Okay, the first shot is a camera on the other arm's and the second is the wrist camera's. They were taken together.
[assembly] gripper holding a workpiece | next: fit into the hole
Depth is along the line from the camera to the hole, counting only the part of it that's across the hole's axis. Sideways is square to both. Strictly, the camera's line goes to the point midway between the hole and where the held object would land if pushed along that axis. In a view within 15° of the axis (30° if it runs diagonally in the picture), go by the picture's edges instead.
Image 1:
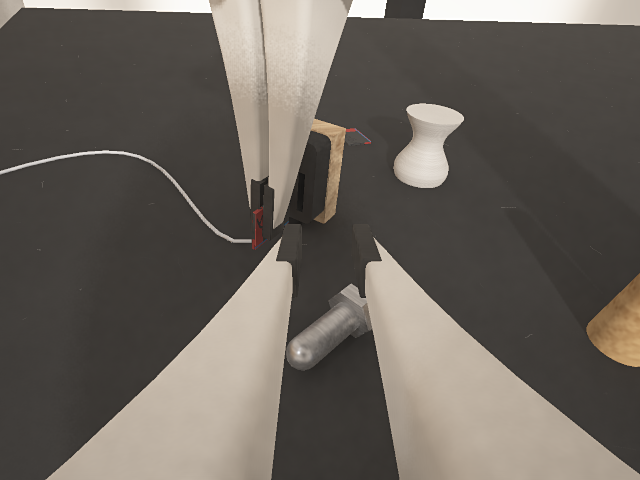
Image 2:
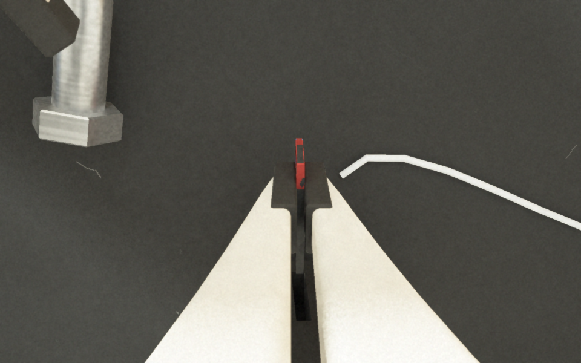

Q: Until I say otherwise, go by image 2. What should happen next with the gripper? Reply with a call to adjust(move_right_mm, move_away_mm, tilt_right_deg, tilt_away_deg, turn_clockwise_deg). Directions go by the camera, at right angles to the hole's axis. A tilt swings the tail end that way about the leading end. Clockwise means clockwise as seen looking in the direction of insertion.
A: adjust(0.6, -2.2, 0, 0, -3)

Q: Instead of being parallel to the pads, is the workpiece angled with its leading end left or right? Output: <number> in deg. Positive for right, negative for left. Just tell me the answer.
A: 0.0

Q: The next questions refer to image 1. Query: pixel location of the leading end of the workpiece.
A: [288, 205]

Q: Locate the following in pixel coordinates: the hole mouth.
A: [300, 192]

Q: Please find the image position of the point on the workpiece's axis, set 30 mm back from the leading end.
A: [256, 230]

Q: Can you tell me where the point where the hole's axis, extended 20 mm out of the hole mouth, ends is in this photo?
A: [281, 207]

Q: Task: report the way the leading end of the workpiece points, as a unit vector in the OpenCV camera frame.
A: [0.51, -0.49, 0.70]

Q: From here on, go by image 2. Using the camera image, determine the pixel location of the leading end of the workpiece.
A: [299, 253]

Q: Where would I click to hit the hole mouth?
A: [300, 294]

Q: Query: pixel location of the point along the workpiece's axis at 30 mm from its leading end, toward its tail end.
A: [299, 156]

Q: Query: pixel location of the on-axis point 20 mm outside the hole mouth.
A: [301, 234]

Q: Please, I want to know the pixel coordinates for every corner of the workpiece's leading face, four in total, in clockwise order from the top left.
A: [295, 234], [301, 234], [303, 274], [295, 274]

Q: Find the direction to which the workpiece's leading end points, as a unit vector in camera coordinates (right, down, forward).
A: [0.00, 0.94, 0.35]

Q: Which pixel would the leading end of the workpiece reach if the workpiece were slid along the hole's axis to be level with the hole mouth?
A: [298, 289]

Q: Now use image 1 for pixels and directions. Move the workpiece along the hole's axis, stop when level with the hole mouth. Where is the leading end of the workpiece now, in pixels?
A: [301, 196]

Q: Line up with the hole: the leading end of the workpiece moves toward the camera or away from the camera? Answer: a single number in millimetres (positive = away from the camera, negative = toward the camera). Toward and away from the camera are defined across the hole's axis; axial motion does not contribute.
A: -1.5

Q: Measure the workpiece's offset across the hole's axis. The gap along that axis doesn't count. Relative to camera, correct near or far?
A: Near

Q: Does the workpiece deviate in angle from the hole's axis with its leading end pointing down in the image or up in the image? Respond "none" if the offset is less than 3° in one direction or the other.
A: none
